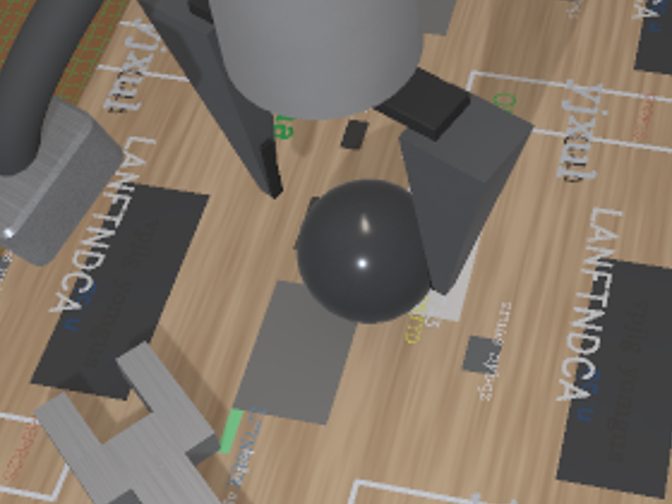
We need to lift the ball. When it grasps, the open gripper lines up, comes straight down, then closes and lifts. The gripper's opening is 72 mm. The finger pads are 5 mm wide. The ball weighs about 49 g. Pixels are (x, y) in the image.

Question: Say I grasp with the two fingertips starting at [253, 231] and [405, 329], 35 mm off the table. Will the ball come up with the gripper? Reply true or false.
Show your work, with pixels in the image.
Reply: Way in: clear.
The fingers overlap it by 9 mm from their tips.
They meet a corner or a slope.
That's too steep for friction to hold.
Answer: false
